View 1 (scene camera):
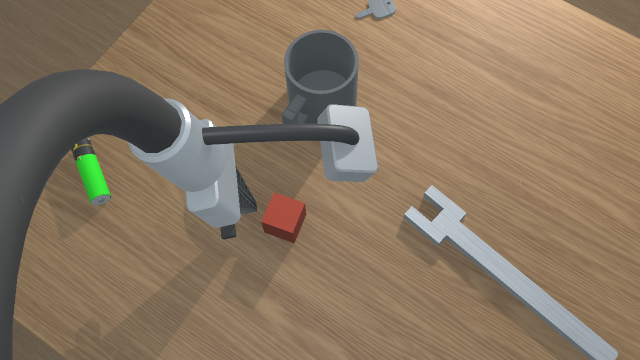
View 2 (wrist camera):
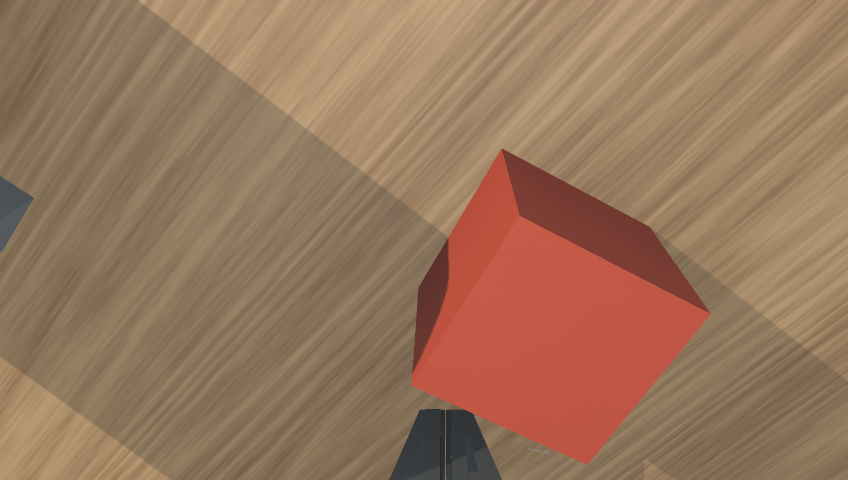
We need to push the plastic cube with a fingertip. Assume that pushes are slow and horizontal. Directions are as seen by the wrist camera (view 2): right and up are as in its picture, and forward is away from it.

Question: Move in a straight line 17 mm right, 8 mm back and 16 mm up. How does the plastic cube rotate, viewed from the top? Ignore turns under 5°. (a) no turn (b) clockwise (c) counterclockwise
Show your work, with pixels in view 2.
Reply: The push goes from (445, 427) to (536, 354).
In view 2, it goes mostly right.
The center of mass is at (542, 298). Projected to the push's height, it's at (539, 287).
The push's line passes below the center of mass.
Pushing right, below the center of mass, turns it counterclockwise.
Answer: c
